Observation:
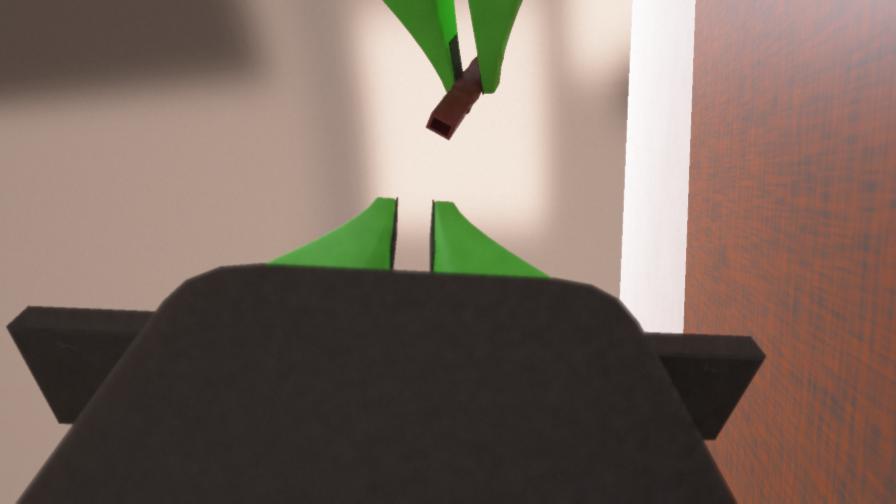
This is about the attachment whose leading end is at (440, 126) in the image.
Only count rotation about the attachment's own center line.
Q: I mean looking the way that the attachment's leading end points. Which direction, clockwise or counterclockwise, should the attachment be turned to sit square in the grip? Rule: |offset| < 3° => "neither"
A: Clockwise
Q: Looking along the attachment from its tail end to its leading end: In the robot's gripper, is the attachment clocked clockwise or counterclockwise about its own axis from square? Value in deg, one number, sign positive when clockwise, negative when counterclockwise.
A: -32
